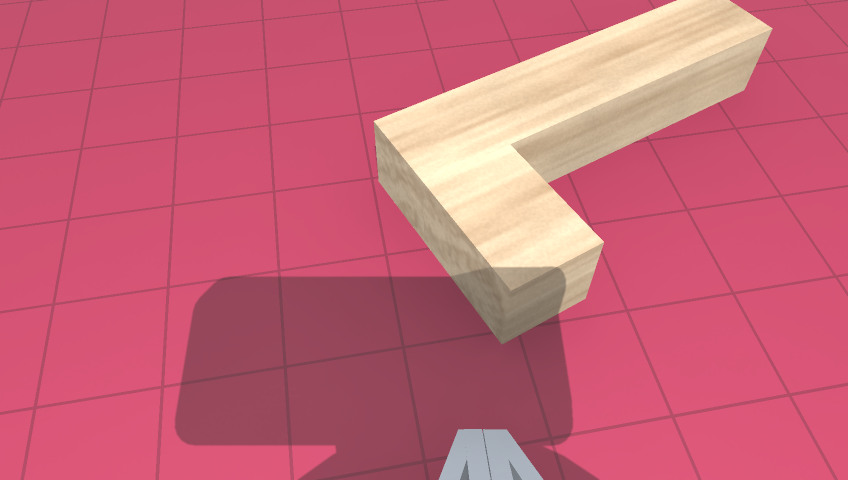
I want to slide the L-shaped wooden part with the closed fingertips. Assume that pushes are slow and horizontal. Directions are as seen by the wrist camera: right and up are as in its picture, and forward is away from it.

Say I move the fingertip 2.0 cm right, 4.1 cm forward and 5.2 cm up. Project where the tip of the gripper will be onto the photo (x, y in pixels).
(549, 188)

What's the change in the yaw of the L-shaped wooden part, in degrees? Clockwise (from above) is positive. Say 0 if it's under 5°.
0
